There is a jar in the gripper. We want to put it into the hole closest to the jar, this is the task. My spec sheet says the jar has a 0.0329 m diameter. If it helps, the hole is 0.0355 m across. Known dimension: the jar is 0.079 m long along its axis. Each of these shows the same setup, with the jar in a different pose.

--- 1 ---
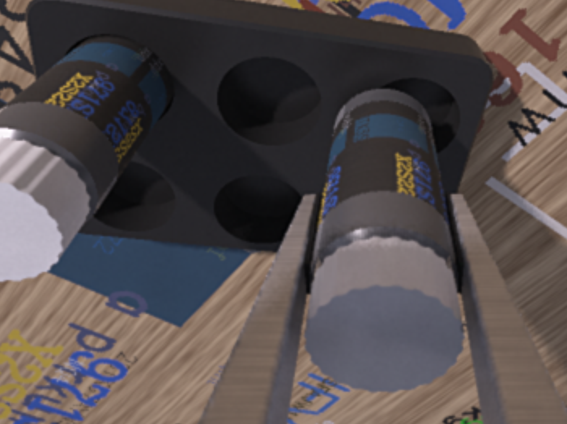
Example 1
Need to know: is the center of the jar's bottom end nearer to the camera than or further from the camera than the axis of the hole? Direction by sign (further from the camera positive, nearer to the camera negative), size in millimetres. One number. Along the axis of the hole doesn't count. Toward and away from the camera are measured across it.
-1.7
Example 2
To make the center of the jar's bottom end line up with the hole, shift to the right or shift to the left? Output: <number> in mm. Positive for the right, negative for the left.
+9.9
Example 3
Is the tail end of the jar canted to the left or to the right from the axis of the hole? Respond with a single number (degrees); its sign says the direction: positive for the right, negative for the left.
-2
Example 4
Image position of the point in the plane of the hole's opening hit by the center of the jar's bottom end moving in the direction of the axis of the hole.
(382, 121)
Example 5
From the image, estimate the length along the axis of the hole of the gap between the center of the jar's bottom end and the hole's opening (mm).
4.7 mm

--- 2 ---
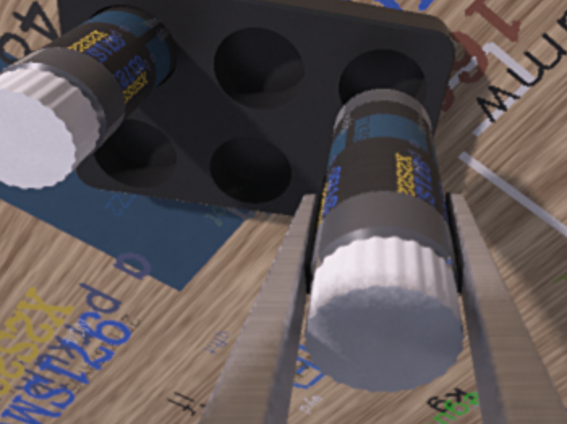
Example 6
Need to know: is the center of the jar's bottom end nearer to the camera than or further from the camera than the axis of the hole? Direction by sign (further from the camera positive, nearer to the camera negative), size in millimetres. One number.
0.0
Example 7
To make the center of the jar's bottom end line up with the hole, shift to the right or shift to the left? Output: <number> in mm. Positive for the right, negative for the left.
0.0
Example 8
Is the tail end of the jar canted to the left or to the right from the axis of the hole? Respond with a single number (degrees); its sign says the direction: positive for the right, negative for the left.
0
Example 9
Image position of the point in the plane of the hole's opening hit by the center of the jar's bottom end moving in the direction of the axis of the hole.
(382, 90)
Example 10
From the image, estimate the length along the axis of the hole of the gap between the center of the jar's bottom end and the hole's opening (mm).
29.5 mm

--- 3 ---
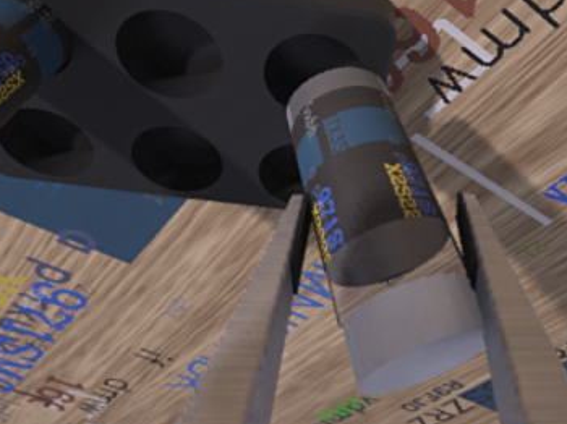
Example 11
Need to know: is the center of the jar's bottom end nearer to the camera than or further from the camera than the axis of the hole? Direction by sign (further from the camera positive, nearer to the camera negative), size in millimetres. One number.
-2.2
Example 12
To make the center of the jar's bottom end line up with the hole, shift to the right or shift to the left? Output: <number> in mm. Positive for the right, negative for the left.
-8.5
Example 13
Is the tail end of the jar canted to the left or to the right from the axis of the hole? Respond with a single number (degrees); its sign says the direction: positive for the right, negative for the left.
+20
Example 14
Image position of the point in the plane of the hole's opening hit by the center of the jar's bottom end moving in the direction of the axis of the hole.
(339, 76)
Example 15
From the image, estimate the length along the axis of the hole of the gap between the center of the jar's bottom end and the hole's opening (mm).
14.3 mm

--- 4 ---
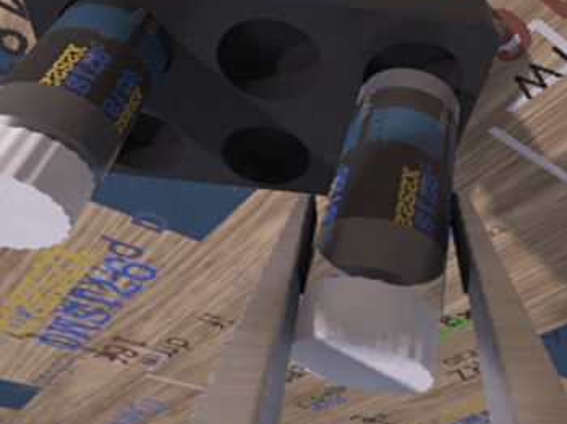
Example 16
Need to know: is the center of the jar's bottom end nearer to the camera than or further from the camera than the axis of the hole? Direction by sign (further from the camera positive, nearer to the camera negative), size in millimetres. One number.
-1.1
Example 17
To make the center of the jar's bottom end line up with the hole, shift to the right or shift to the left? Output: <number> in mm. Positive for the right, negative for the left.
+1.8
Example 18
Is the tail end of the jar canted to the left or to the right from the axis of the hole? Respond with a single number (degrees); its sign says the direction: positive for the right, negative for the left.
-10
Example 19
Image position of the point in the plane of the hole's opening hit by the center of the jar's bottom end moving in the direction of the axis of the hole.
(407, 80)
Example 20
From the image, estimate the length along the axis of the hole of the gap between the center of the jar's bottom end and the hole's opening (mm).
11.2 mm

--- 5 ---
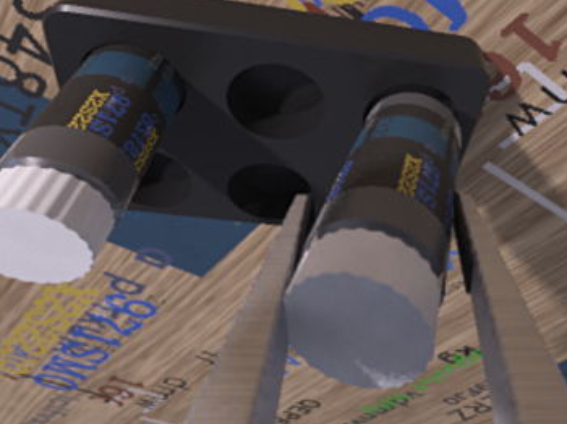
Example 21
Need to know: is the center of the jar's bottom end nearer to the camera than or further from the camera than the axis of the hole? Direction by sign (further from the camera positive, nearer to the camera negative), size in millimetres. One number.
-5.5
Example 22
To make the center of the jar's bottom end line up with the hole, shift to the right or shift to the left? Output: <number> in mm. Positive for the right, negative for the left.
-0.7
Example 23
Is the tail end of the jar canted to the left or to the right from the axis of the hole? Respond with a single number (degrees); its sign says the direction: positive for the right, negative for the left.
-11
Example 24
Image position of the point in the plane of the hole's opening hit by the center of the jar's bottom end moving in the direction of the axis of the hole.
(411, 110)
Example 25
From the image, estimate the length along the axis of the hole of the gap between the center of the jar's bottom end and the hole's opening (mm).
12.5 mm

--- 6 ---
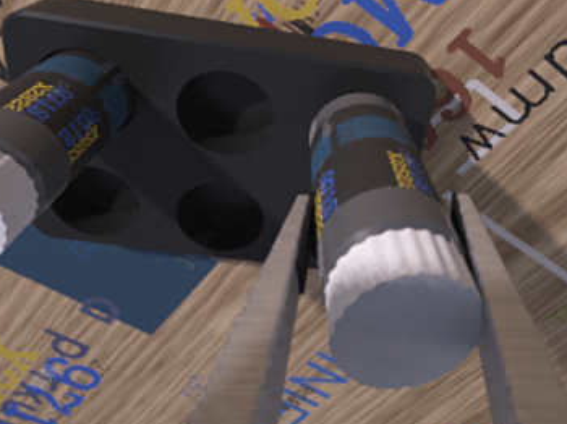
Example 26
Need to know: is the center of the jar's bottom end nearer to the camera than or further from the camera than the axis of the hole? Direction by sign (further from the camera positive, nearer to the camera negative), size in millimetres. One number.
-7.8
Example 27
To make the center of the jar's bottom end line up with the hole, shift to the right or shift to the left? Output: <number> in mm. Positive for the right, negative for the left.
+0.6
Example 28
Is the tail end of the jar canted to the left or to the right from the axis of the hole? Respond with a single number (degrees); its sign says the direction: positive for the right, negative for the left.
+9
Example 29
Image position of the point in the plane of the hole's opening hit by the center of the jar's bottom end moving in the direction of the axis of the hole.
(358, 115)
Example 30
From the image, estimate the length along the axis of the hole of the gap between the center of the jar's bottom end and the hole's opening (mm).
12.2 mm

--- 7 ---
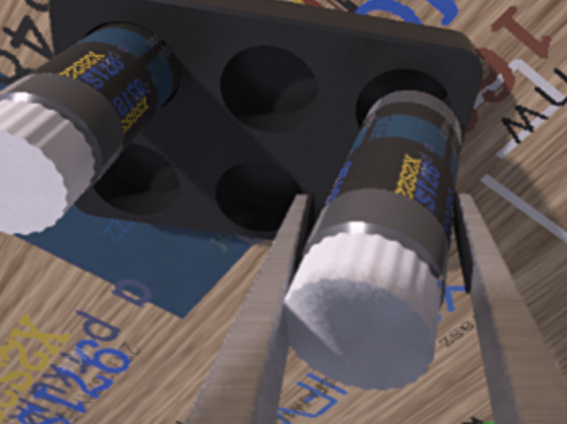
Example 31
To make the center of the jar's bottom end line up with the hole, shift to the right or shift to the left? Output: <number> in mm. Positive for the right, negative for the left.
-2.8
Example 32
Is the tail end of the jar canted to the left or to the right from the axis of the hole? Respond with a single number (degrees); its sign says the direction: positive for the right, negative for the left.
-12
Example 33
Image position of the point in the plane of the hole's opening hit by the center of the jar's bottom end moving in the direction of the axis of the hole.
(410, 111)
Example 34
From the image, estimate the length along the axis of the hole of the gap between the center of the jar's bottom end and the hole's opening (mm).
13.6 mm

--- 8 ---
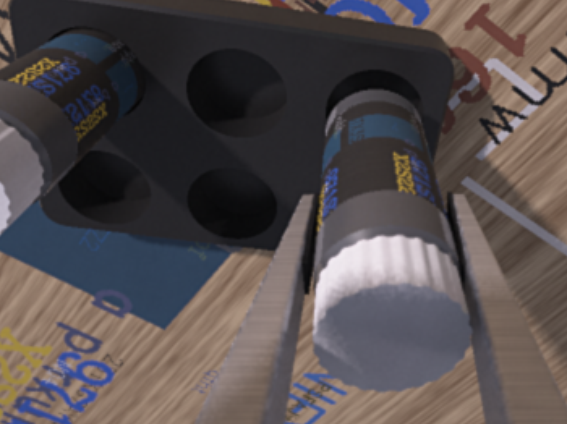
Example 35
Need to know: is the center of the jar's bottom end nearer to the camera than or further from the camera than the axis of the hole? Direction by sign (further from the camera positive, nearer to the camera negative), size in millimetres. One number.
+1.0
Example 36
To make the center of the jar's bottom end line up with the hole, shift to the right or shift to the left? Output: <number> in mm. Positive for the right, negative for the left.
+0.1
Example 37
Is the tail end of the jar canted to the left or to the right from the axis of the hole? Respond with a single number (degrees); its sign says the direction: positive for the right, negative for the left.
+3
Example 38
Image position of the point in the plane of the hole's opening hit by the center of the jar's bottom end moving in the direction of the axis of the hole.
(374, 116)
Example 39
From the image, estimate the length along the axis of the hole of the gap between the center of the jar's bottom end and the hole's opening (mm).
8.9 mm
